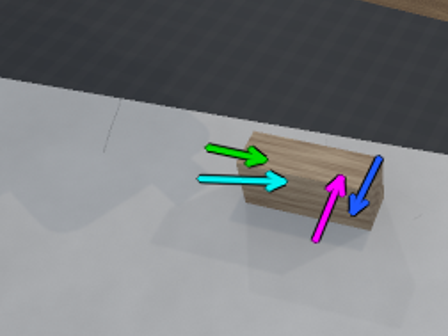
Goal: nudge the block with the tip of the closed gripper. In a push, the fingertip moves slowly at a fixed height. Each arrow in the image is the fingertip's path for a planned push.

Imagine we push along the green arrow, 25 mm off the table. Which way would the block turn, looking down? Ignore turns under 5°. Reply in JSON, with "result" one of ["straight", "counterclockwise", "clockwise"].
{"result": "straight"}
